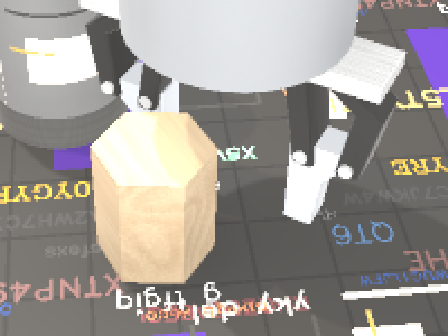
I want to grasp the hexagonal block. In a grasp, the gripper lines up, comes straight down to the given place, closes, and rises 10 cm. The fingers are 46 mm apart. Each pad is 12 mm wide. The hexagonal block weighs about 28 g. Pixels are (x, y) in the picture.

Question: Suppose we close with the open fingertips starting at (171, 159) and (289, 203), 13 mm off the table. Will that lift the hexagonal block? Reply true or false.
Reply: false
